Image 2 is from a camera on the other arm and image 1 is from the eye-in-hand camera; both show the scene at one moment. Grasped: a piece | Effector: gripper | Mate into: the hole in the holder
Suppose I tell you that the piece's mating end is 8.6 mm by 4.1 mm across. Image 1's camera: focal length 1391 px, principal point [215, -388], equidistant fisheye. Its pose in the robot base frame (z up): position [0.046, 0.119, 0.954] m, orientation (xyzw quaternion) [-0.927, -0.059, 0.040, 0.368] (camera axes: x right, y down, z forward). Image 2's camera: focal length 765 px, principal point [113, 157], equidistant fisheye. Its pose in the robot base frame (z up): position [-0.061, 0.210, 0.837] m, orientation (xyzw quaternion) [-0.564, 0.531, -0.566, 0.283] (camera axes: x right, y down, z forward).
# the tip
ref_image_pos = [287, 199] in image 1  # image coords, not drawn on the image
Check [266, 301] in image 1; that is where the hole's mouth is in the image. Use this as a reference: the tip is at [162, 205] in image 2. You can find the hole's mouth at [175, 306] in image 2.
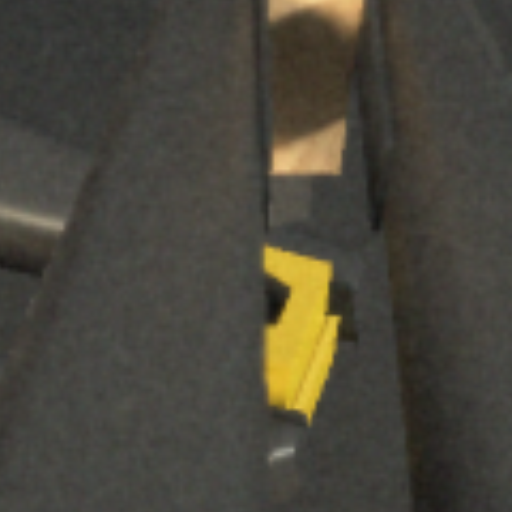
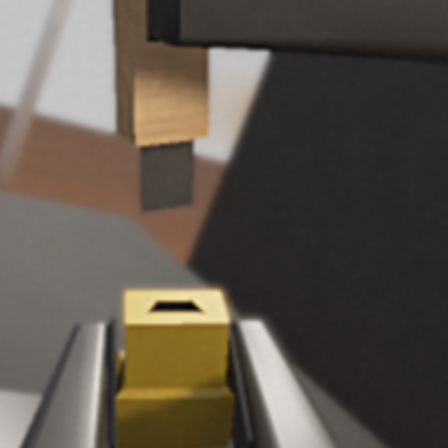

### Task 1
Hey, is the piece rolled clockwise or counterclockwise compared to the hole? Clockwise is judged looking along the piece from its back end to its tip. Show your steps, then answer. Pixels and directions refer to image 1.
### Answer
Across its tip, its midline runs from [268, 199] to [306, 200]
Matched to the hole, that would run from [269, 194] to [305, 204]
So it's rolled about 20° counterclockwise
Answer: Counterclockwise
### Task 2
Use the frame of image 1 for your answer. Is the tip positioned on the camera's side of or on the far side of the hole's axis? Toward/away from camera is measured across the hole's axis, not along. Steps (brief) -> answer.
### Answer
Image 1: tip at [287, 199], hole at [266, 301]
Image 2: tip at [162, 205], hole at [175, 306]
Let g be the gap along the axis, d the offset away from image 1's camera, and s the offset to the right in image 1
s ≈ 1.4 mm
In image 1 it looks 11.3 mm out along the axis: 0.58 g + 0.82 d - 0.01 s = 11.3
In image 2 it looks 15.0 mm out along the axis: 0.89 g - 0.16 d + 0.44 s = 15.0
Solving: g = 16.5 mm, d = 2.1 mm
Answer: Far side
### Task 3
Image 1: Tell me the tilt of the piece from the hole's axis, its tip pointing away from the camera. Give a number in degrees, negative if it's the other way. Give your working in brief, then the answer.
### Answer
If it were straight, the piece would be seen about 39° from end-on
It's seen about 41° from end-on
Its back end leans 41 - 39 = 2° away from the camera, so its tip points towards the camera
Answer: -2
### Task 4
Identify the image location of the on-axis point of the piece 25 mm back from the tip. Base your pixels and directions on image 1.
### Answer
[305, 32]
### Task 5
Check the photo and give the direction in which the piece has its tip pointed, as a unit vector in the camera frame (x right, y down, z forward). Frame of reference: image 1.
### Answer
[-0.04, 0.90, 0.43]
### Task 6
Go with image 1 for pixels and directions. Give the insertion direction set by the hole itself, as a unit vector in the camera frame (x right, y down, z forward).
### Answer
[-0.02, 0.89, 0.45]
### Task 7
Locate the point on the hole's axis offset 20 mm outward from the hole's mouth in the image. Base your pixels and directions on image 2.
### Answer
[179, 185]
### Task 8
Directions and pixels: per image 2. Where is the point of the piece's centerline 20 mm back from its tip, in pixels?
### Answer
[161, 72]
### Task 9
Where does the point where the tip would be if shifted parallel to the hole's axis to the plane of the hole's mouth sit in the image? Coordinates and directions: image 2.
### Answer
[159, 304]
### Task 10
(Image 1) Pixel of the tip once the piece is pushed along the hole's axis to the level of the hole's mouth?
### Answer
[279, 287]
